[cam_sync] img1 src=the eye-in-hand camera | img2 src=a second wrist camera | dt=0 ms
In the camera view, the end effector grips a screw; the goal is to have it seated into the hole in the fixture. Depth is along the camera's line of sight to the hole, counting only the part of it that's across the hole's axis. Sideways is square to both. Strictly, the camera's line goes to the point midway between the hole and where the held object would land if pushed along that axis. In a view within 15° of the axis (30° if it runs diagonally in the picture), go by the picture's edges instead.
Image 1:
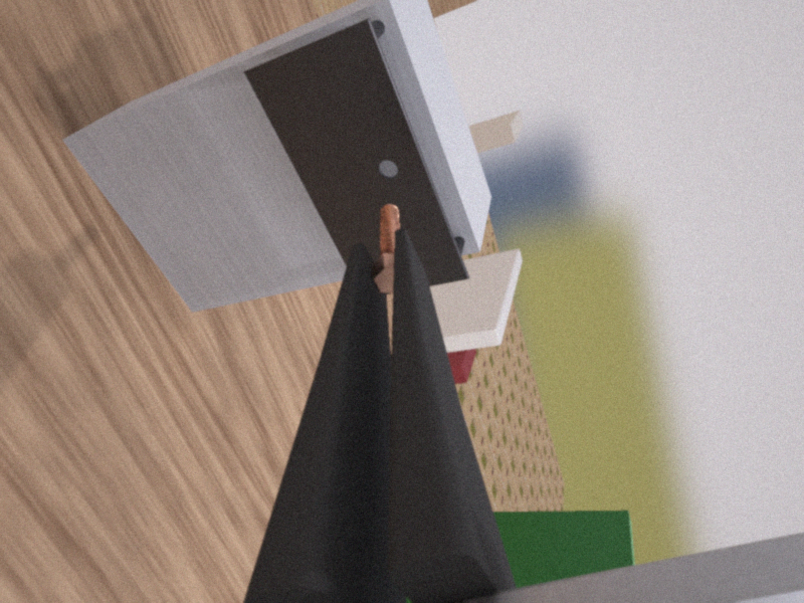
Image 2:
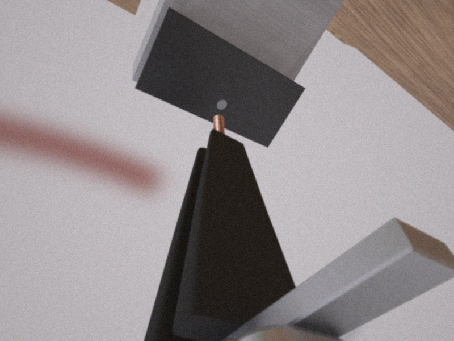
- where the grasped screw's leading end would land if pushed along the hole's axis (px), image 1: (403, 182)
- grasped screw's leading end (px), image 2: (218, 118)
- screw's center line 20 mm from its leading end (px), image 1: (390, 247)
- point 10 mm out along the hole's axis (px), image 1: (380, 182)
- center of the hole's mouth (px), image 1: (388, 169)
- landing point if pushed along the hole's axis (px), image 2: (211, 106)
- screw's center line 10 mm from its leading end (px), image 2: (218, 128)
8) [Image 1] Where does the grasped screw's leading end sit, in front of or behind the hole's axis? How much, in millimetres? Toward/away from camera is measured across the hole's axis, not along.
behind, 1.3 mm
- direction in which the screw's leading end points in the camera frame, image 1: [-0.03, -0.64, 0.77]
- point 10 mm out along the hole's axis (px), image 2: (226, 110)
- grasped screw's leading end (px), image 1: (389, 211)
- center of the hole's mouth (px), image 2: (222, 105)
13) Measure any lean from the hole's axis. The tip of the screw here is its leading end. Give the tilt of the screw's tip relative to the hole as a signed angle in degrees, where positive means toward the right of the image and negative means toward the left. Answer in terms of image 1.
-13°
